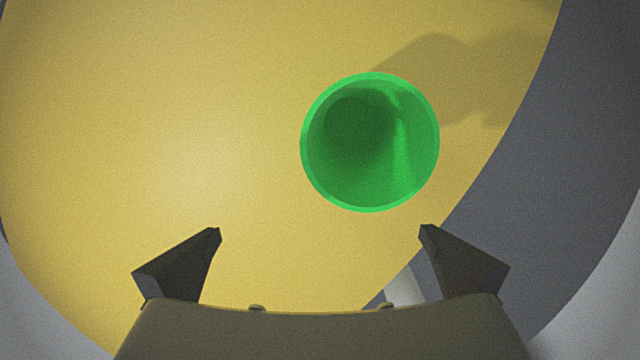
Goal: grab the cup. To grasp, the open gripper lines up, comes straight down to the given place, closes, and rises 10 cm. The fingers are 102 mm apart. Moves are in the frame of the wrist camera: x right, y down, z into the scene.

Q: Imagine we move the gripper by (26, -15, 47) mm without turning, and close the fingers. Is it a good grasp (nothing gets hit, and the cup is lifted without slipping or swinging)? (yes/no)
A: no

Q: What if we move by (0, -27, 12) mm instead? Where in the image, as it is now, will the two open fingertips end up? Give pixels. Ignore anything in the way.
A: (228, 180) and (411, 178)

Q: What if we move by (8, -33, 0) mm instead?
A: (233, 169) and (433, 167)

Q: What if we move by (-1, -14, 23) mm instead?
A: (233, 202) and (403, 200)

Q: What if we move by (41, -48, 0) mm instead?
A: (299, 138) and (481, 142)
